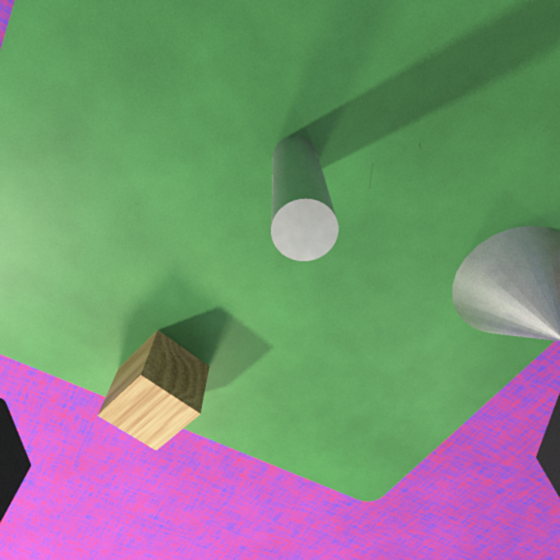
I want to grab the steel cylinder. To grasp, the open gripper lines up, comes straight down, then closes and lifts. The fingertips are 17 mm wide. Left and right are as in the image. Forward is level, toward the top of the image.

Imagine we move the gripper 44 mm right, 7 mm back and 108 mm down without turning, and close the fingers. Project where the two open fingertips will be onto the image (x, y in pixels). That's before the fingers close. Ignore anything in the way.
(257, 241) and (518, 236)

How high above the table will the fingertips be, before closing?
71 mm

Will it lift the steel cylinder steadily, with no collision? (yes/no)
no
